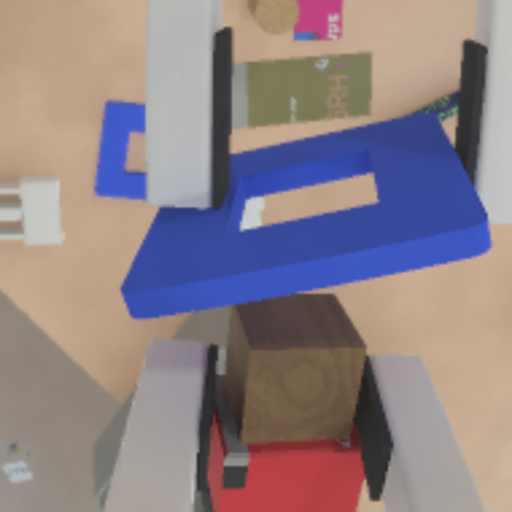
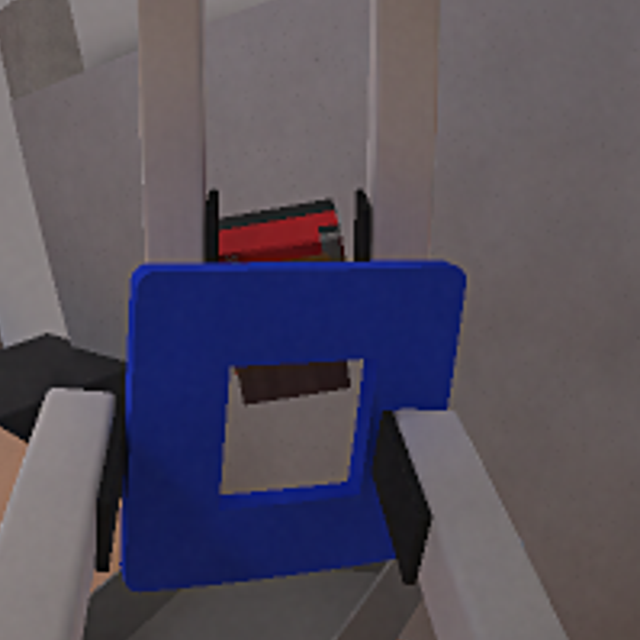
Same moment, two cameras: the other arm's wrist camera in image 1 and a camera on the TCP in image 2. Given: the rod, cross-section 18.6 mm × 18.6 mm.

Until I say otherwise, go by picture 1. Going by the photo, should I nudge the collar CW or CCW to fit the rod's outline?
Nudge it 15.5° CCW.
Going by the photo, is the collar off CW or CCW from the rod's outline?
It's off 15.5° CW.
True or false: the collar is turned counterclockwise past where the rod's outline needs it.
False
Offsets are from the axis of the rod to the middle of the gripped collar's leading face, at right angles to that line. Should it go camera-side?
Yes.
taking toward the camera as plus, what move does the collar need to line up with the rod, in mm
+5 mm
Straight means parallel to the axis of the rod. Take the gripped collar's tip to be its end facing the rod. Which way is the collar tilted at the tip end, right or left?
Right
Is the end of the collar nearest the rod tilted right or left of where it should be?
right
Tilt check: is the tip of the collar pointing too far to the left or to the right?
right
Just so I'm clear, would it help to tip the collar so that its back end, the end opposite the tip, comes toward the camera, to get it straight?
No
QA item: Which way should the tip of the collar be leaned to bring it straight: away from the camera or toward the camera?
The tip should be leaned 5.2° toward the camera.
